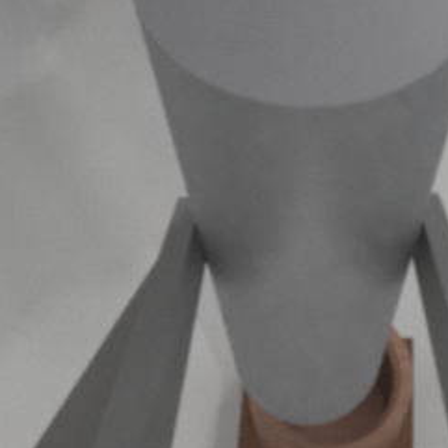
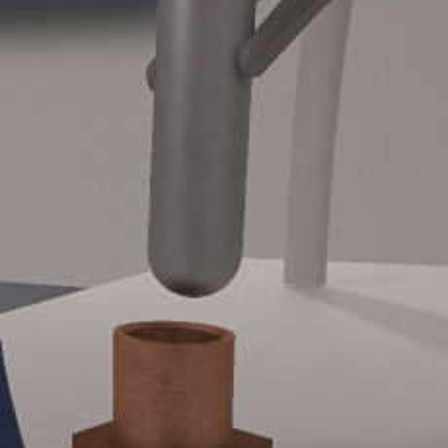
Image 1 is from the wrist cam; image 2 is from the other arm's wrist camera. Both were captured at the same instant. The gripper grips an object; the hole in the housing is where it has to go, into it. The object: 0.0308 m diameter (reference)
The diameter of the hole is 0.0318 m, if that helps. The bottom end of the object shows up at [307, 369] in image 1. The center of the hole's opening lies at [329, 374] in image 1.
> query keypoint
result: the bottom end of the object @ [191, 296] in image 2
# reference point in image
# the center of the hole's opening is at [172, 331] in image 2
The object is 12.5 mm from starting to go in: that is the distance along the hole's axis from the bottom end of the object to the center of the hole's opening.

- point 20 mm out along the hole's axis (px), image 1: [331, 346]
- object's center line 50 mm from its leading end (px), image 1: [308, 293]
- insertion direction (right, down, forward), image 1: [0.02, 0.45, 0.89]
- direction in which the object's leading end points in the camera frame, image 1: [0.01, 0.40, 0.91]
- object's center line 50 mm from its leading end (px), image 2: [199, 148]
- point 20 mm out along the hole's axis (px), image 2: [174, 274]
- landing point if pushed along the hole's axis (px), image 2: [191, 332]
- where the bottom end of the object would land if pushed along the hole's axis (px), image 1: [307, 386]
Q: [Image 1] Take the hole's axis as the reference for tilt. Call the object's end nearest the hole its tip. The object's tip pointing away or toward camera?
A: away
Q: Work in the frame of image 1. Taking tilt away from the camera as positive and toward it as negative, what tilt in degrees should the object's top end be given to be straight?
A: +3°
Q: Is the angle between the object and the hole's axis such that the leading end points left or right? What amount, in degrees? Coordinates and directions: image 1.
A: 0 degrees
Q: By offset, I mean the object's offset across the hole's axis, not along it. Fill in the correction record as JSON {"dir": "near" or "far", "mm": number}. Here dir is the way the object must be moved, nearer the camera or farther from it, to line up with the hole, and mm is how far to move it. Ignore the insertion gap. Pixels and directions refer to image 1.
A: {"dir": "far", "mm": 3}
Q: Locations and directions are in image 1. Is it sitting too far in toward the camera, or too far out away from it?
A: Too far in toward the camera
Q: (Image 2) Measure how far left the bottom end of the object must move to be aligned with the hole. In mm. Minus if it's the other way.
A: 6
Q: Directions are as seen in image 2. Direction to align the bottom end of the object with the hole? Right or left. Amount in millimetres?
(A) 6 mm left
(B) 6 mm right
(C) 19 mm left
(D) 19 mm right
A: A
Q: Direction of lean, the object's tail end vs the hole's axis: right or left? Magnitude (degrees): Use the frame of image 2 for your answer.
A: right, 1 degree
